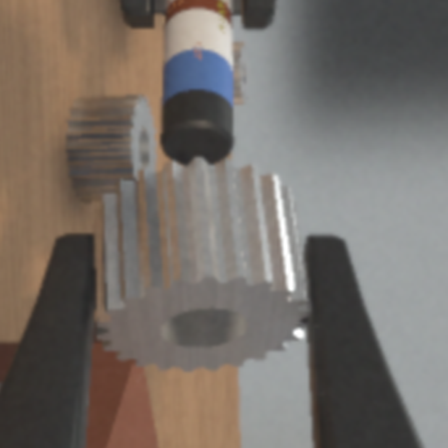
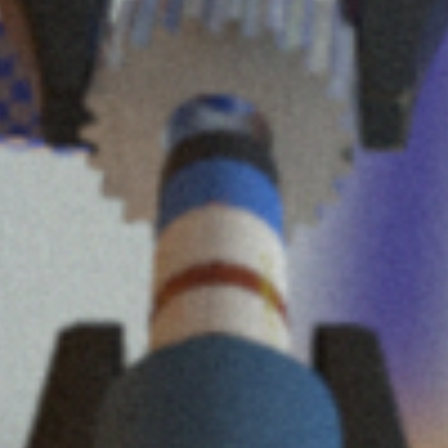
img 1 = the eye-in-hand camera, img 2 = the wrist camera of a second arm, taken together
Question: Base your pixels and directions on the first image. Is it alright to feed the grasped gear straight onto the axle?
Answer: Not yet. Tilt the grasped gear's rear end 5° left and 2° toward the camera, pivoting on its leading end. Move the grasped gear 4.5 mm away from the camera. Then guide it straight on.

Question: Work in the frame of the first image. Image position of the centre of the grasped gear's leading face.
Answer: (194, 217)

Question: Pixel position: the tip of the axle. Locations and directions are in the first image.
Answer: (196, 147)

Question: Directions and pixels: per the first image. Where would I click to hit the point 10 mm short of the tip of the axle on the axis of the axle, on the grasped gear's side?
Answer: (196, 203)

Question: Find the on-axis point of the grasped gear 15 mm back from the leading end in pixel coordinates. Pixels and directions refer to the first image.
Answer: (203, 317)

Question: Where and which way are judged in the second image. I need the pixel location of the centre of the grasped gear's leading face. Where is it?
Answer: (217, 143)

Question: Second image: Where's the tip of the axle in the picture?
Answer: (219, 179)

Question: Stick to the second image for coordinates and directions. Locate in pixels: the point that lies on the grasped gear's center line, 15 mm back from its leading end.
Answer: (230, 74)

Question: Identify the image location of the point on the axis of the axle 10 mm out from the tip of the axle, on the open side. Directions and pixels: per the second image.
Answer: (219, 128)

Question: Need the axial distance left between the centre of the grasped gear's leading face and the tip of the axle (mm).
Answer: 15.6 mm

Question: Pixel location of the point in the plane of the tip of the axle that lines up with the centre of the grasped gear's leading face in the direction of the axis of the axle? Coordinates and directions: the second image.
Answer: (217, 222)

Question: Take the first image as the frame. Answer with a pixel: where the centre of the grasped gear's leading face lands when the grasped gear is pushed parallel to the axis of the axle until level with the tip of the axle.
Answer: (195, 128)
